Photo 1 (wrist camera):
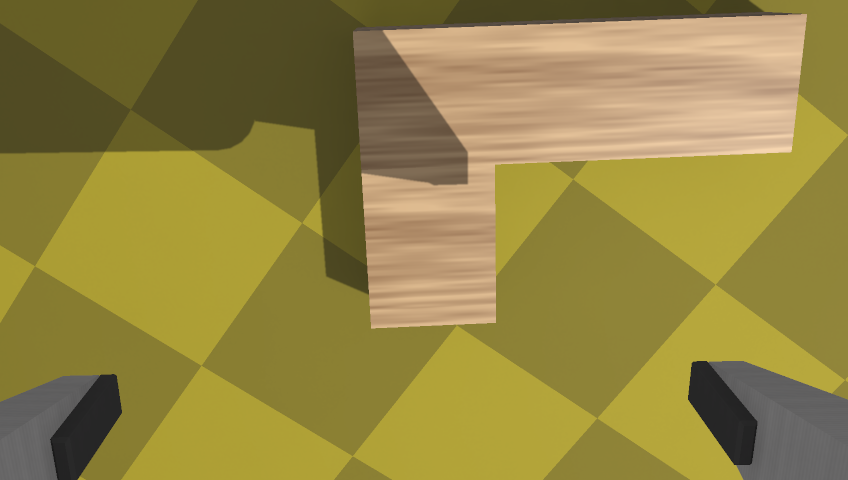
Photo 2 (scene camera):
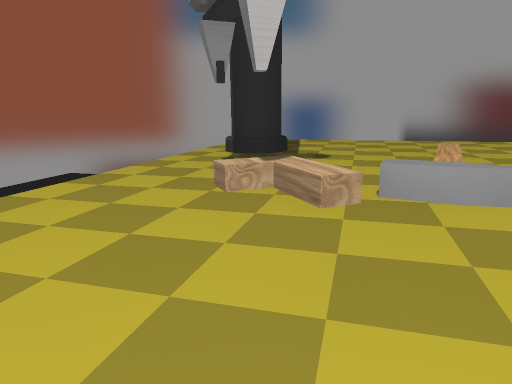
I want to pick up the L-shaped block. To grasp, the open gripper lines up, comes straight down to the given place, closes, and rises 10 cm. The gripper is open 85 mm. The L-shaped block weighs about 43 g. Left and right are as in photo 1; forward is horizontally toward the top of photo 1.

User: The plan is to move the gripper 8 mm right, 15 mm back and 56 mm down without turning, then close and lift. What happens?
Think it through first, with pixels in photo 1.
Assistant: Open fingertips: [250, 327] and [626, 319]
Their height above the table: 22 mm
Way in: clear.
Between the pads: nothing. They close 3 mm short of it.
Answer: The fingers miss it, and close on air.
